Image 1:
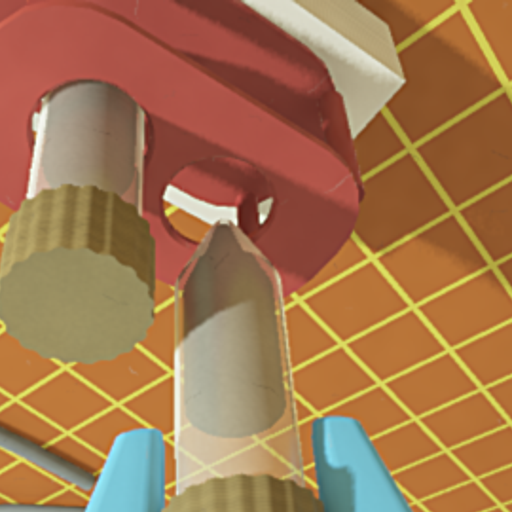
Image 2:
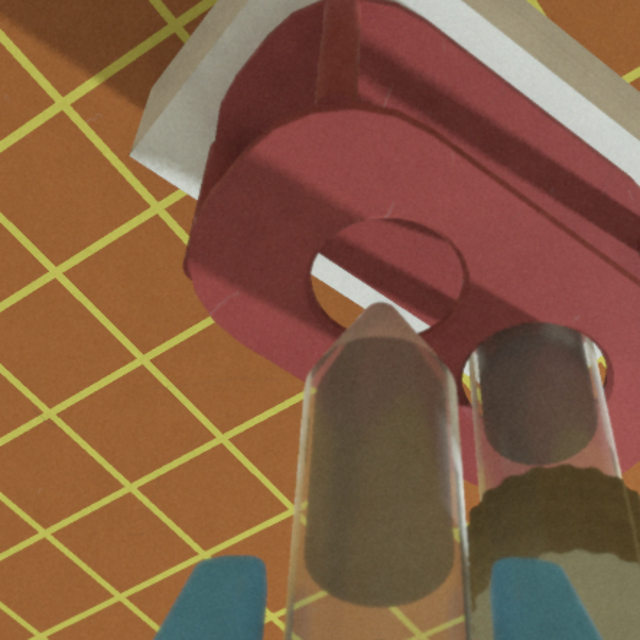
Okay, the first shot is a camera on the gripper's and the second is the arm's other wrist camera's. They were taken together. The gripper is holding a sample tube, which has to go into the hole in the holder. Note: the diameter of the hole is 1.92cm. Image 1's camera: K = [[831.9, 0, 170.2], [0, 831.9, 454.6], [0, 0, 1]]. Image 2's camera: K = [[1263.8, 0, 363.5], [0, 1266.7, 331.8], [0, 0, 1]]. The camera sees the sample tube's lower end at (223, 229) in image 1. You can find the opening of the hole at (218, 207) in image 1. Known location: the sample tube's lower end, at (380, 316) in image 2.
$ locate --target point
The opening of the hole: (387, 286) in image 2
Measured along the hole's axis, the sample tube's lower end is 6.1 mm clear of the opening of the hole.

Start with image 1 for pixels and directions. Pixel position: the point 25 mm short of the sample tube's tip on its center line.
(230, 334)
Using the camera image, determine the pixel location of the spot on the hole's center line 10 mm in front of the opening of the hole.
(220, 245)
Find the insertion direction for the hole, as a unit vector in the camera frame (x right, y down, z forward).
[0.00, -0.81, 0.59]
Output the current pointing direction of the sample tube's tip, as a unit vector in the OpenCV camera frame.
[0.00, -0.81, 0.59]
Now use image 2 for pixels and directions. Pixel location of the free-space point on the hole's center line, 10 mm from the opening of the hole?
(387, 334)
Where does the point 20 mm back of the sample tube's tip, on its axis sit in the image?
(380, 424)
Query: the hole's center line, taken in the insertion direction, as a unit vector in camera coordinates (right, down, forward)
[0.01, -0.60, 0.80]
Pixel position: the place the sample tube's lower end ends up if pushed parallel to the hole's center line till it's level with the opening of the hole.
(381, 287)
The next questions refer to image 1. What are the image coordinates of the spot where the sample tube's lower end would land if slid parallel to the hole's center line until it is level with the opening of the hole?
(222, 206)
